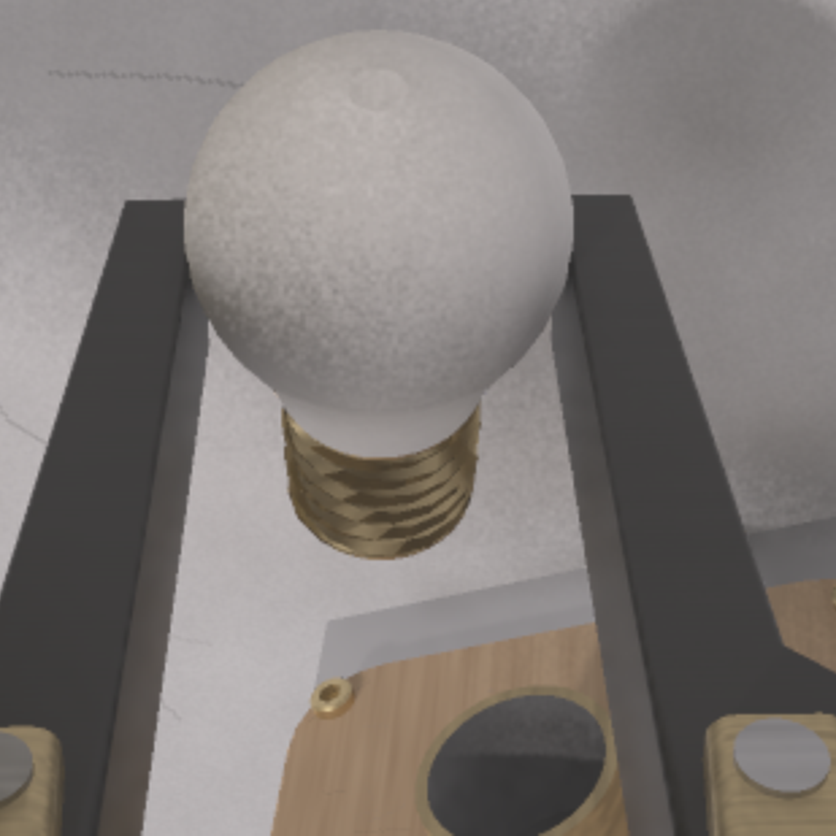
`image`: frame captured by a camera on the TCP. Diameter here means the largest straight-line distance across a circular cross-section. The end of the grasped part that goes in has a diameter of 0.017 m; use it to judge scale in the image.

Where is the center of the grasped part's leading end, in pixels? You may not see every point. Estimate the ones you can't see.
(381, 481)
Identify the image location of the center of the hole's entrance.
(515, 766)
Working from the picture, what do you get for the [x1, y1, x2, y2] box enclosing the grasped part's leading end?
[296, 410, 467, 557]
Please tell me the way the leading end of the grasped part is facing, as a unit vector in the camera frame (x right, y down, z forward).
[-0.01, 0.66, 0.75]
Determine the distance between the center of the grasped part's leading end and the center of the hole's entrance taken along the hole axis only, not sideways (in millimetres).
34
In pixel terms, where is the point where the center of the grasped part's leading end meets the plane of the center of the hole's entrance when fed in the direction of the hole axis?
(503, 748)
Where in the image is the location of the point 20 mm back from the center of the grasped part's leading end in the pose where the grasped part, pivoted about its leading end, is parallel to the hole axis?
(299, 301)
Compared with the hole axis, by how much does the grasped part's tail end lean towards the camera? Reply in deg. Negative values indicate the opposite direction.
25.6
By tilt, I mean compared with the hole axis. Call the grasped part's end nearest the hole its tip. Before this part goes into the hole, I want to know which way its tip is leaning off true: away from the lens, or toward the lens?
Away from the lens
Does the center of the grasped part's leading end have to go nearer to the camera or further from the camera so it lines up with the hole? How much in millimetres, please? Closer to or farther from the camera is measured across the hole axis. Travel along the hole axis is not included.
3 mm nearer
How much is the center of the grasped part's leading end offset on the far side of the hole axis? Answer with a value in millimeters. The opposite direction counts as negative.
3
